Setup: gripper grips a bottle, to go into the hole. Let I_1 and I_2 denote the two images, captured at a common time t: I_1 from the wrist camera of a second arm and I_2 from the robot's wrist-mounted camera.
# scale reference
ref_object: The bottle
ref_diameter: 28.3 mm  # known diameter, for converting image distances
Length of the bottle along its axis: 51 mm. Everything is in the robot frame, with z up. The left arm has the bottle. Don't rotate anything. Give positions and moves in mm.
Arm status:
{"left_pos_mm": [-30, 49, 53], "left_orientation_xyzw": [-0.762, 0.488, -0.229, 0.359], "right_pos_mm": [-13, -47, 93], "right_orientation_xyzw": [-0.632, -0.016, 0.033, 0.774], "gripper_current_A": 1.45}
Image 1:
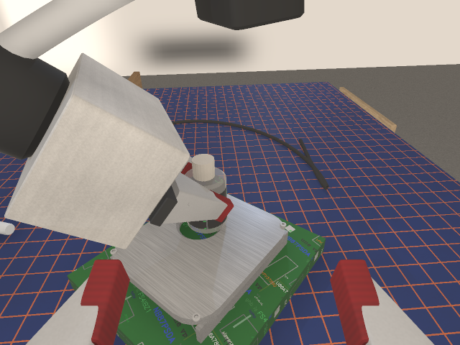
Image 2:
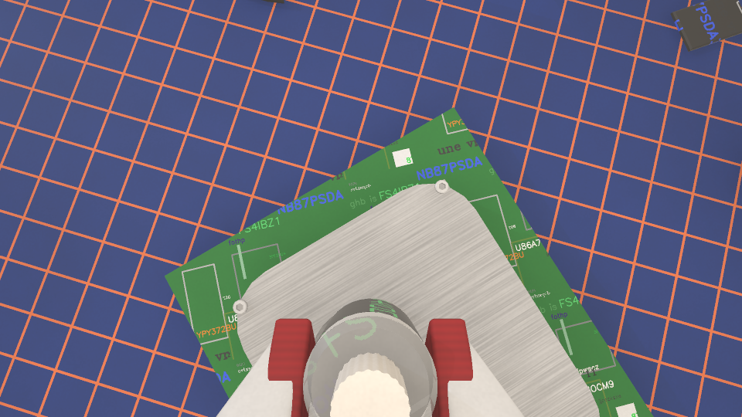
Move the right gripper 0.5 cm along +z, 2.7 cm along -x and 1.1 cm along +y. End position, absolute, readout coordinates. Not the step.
[-40, -36, 98]
